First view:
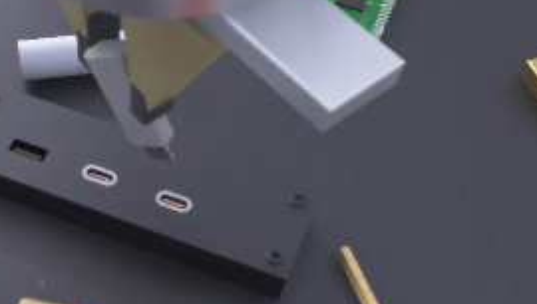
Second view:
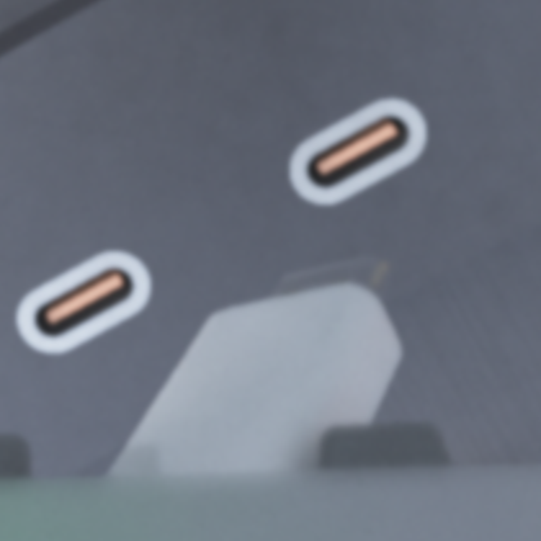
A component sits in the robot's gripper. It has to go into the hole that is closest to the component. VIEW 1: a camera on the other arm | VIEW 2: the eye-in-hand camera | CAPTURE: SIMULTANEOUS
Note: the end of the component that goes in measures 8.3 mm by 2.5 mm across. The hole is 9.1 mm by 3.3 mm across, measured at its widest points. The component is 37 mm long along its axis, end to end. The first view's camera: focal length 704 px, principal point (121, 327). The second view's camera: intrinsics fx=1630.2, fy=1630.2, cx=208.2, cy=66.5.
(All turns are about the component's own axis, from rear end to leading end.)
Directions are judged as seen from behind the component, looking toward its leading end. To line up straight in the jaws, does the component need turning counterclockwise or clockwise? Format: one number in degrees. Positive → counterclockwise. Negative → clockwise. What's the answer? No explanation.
-26
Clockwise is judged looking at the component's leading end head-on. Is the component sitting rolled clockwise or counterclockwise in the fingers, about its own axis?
clockwise
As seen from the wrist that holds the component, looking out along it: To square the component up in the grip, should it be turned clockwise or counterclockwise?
clockwise
